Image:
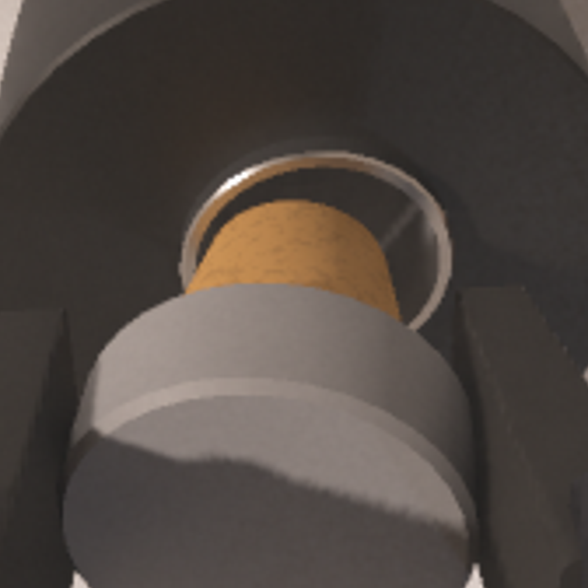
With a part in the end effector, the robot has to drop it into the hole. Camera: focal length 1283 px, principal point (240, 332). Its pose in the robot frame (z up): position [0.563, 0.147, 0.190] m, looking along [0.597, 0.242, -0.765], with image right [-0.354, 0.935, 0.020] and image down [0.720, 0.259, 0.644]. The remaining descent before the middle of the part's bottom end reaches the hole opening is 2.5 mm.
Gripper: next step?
Swing the part's rear end 7.4° right, pivoting on its leading end. Shift the part 2.5 mm right and 1.3 mm to the far side. Then guide it straight in.
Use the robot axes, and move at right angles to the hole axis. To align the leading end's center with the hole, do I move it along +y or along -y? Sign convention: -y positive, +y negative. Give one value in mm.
-2.8
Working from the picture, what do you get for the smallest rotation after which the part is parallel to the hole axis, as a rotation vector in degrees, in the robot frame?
[-7, -2, 0]
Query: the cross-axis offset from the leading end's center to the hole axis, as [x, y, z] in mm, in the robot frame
[0.0, 2.8, 0.0]
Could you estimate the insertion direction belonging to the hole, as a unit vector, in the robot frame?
[0.00, 0.00, -1.00]
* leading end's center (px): (296, 277)
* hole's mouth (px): (317, 270)
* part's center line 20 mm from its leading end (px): (281, 394)
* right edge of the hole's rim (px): (440, 258)
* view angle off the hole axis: 37.6°
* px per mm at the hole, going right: 8.6
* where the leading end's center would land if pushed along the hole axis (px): (295, 263)
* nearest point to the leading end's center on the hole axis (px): (319, 283)
